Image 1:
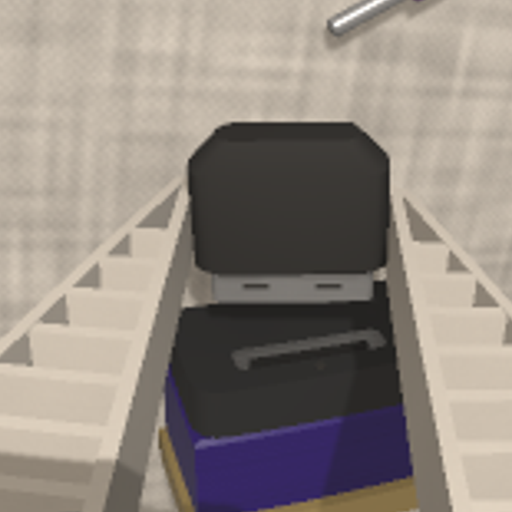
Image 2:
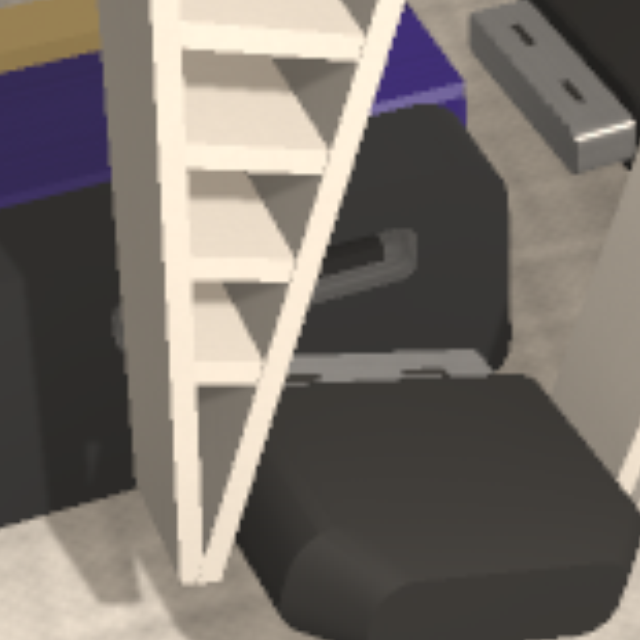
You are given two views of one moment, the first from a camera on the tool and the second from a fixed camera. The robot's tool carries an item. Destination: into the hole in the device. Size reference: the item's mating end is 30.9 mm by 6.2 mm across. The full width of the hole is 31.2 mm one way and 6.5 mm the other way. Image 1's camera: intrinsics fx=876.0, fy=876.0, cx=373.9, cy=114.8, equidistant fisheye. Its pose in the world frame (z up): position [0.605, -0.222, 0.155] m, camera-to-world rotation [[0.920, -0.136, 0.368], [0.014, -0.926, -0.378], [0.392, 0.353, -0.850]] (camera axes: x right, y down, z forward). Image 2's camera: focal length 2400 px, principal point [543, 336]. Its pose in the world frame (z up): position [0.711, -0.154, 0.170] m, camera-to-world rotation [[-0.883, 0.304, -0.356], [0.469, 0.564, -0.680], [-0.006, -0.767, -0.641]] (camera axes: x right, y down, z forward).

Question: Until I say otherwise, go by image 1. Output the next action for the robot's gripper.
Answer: Swing the item's back end 4° right, pivoting on its leading end. Turn it 19° counterclockwise, as seen from its back end. Move the item 4.0 mm right and 2.4 mm towards the camera. Then slide it straight in.

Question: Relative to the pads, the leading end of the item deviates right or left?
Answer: right
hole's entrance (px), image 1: [310, 349]
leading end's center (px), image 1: [292, 293]
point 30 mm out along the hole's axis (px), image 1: [318, 215]
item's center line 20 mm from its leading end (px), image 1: [289, 203]
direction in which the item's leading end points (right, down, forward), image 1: [-0.02, 0.93, 0.38]
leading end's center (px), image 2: [337, 379]
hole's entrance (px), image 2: [268, 289]
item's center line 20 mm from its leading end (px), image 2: [428, 507]
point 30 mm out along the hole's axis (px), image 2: [376, 483]
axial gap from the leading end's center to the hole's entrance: 11.3 mm
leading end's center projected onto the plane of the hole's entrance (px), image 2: [299, 311]
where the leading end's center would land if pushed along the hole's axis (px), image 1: [290, 340]
